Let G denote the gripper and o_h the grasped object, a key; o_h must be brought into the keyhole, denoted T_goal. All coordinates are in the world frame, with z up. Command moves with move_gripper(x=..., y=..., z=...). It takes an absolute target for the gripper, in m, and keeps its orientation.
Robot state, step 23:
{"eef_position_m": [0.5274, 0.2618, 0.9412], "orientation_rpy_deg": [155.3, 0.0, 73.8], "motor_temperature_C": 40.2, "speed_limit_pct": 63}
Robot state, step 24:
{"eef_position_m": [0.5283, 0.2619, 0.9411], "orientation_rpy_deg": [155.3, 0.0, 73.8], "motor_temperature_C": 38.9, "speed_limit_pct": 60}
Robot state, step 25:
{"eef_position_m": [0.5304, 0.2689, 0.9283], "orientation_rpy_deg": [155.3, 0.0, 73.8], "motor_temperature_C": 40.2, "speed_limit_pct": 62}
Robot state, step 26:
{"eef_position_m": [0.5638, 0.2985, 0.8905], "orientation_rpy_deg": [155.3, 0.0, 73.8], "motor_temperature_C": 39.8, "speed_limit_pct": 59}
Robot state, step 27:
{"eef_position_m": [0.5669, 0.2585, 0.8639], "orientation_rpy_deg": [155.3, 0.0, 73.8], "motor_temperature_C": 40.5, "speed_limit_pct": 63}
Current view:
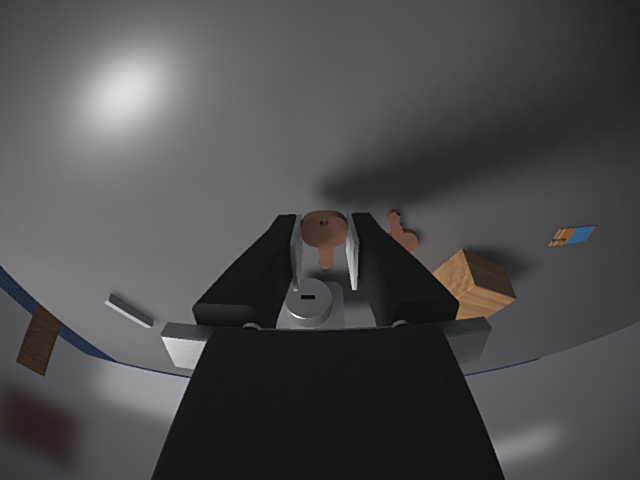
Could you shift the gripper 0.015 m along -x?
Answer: move_gripper(x=0.5519, y=0.2585, z=0.8639)
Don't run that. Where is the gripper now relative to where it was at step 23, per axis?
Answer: [0.0395, -0.0033, -0.0773]
